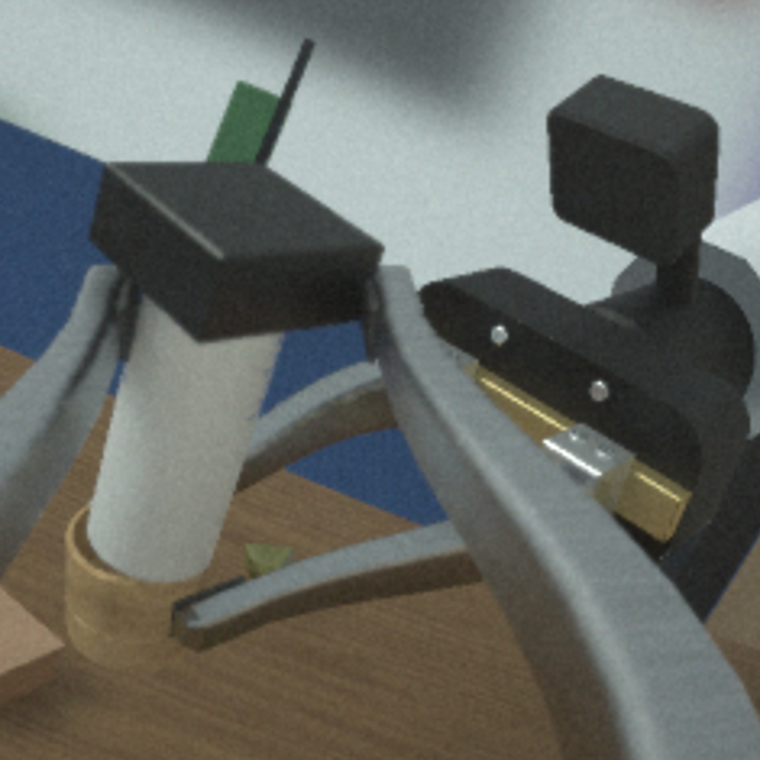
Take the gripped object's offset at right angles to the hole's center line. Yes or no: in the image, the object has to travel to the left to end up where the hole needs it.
Yes
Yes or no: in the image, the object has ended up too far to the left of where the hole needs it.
No
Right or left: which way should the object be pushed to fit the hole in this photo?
It should be pushed to the left.
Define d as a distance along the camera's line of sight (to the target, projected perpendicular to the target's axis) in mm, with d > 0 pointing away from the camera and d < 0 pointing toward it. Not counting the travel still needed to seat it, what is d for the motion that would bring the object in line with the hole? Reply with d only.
9
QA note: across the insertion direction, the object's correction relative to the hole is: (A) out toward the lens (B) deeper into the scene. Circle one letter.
B
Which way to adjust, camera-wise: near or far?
Far.
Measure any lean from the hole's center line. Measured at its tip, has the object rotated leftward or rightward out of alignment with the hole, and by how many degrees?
Leftward, 8.9°
